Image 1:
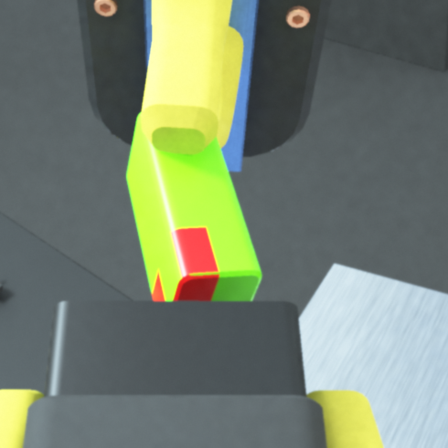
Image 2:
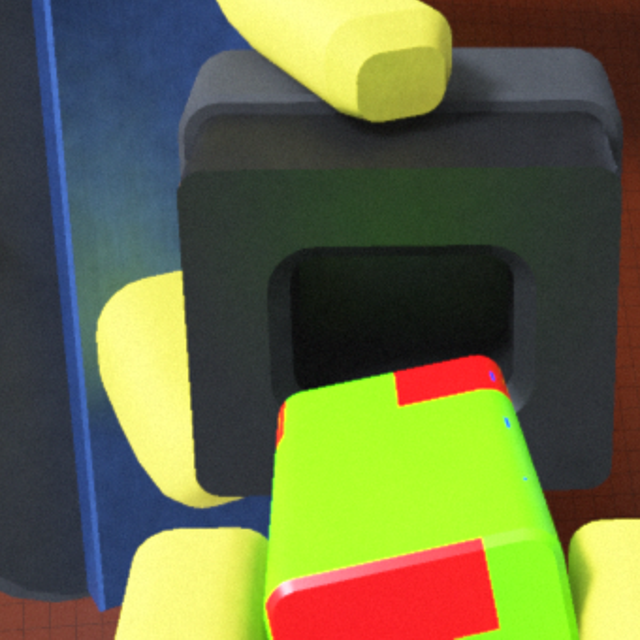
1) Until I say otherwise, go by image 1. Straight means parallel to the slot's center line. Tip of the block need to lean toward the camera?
No
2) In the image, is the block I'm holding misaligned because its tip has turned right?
Yes
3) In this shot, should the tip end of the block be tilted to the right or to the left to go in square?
It should be tilted to the left.
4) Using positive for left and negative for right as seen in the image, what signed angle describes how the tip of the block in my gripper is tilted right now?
-11°
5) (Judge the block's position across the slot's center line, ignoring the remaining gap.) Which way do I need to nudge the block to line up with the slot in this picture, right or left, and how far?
Left, 4.7 mm
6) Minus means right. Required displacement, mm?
4.7 mm
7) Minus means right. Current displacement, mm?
-4.7 mm
